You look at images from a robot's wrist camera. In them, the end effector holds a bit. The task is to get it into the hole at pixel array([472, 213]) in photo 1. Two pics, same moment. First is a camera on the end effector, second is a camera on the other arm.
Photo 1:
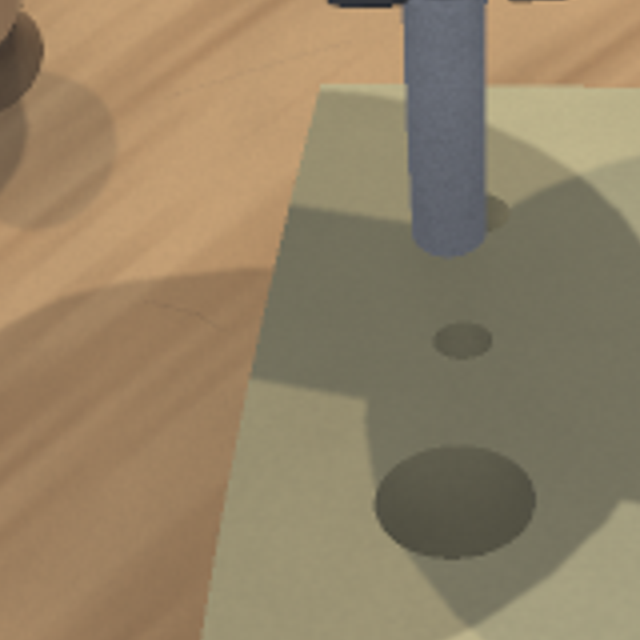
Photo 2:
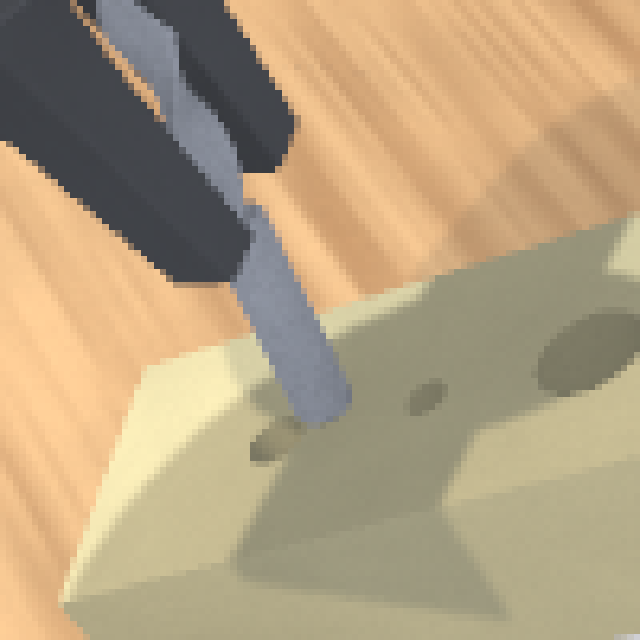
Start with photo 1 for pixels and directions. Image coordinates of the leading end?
(449, 236)
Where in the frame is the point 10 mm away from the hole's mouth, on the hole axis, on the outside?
(471, 125)
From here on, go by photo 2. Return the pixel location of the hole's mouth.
(275, 440)
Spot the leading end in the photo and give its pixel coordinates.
(326, 407)
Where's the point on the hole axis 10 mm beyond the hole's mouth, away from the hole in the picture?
(231, 382)
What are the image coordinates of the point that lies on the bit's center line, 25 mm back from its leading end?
(245, 243)
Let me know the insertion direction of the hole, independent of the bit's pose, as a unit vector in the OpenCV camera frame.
[0.54, 0.70, 0.47]
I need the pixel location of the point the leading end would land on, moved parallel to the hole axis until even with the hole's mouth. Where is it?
(343, 430)
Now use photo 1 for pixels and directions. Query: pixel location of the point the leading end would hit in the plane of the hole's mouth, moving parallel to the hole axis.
(450, 270)
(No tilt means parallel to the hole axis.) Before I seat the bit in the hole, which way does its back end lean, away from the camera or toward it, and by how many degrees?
Toward the camera, by 10 degrees.
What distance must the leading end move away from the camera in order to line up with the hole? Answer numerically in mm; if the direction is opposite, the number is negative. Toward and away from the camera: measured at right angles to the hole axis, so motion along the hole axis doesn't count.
9.7
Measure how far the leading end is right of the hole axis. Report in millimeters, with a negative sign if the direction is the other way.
-2.2
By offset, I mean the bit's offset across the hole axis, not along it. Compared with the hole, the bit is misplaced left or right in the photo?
Left
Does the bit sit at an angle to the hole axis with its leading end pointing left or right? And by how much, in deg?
1° right
